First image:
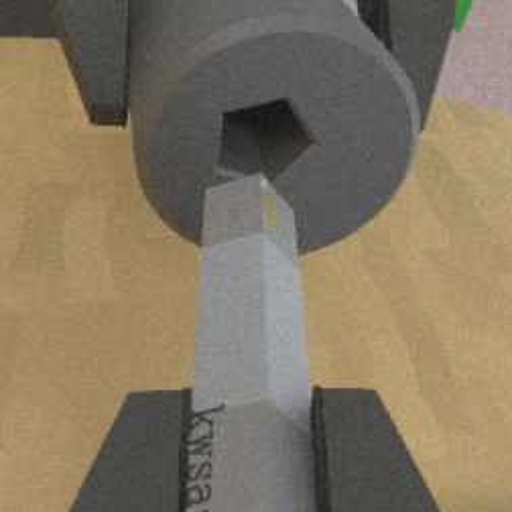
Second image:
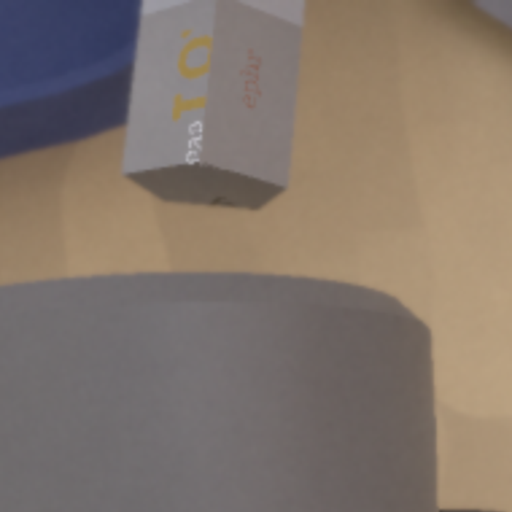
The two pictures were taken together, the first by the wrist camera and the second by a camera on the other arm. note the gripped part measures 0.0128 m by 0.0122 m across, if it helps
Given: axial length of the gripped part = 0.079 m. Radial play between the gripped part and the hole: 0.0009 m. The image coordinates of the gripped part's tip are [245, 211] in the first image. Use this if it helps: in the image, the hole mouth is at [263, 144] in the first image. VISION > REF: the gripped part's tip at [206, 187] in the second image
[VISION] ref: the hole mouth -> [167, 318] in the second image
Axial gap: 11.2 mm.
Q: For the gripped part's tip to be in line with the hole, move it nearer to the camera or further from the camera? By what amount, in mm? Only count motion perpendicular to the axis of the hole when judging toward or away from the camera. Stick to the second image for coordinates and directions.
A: 5.4 mm nearer
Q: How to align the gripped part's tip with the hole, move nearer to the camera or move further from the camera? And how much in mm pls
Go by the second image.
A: 5.4 mm nearer
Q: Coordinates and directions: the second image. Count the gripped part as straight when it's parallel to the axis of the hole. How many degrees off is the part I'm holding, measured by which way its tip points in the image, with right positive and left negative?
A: -10°
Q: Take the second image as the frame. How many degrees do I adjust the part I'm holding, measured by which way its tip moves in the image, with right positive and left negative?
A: 10°
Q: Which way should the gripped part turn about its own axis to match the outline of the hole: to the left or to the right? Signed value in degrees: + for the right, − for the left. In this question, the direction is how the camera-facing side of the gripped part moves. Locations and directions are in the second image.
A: -8
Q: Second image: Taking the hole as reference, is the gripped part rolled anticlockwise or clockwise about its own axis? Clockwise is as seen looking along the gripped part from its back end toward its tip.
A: anticlockwise
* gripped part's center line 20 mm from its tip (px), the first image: [246, 302]
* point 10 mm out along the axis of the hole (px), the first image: [277, 178]
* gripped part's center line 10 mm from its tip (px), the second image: [218, 74]
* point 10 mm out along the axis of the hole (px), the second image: [158, 186]
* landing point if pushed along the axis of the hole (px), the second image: [215, 324]
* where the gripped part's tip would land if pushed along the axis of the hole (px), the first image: [233, 171]
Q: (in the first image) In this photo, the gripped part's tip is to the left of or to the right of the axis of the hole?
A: left
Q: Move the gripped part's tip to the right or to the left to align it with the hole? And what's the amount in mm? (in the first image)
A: 5.7 mm right
